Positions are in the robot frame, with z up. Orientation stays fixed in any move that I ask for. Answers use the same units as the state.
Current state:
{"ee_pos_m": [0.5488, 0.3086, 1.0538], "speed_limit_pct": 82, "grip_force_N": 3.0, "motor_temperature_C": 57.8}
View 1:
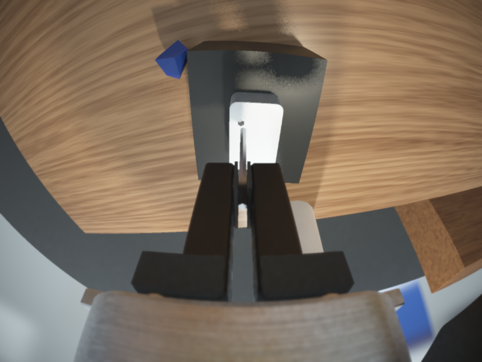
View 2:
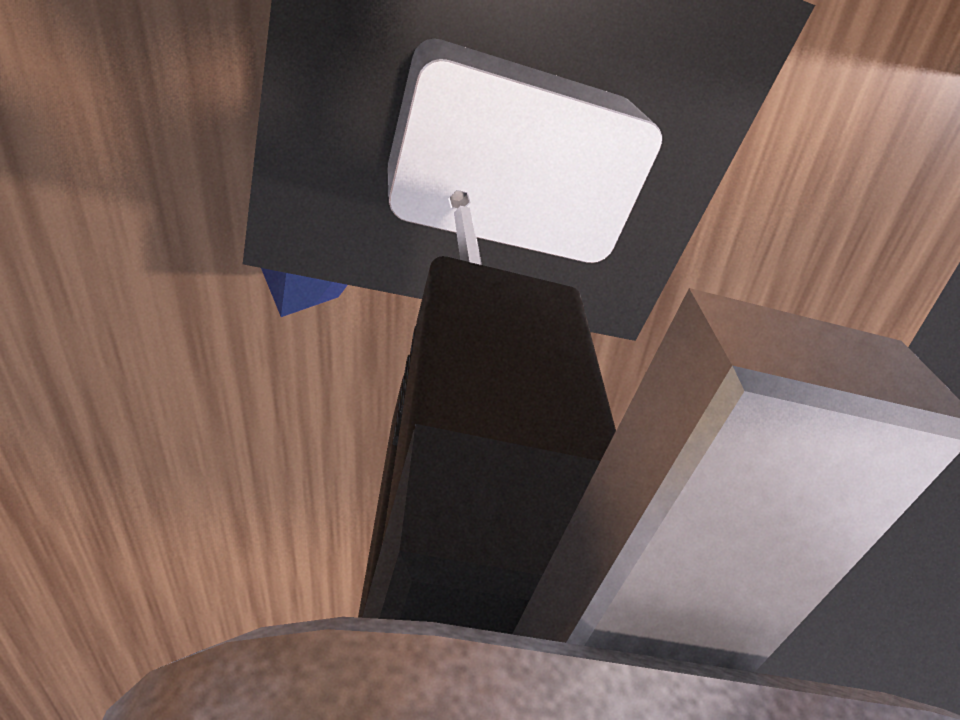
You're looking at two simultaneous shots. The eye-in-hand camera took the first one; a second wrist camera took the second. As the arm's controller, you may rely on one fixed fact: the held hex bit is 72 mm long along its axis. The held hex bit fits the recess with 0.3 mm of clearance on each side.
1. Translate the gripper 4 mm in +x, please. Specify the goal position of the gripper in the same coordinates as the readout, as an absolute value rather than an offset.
[0.5528, 0.3086, 1.0538]
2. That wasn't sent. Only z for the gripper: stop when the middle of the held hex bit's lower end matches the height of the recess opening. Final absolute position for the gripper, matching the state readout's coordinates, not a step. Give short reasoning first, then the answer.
Now at [0.5488, 0.3086, 1.0538]
Move by [0.0000, 0.0000, -0.0116]
x: 0.5488 + 0.0000 = 0.5488
y: 0.3086 + 0.0000 = 0.3086
z: 1.0538 - 0.0116 = 1.0422
=> [0.5488, 0.3086, 1.0422]
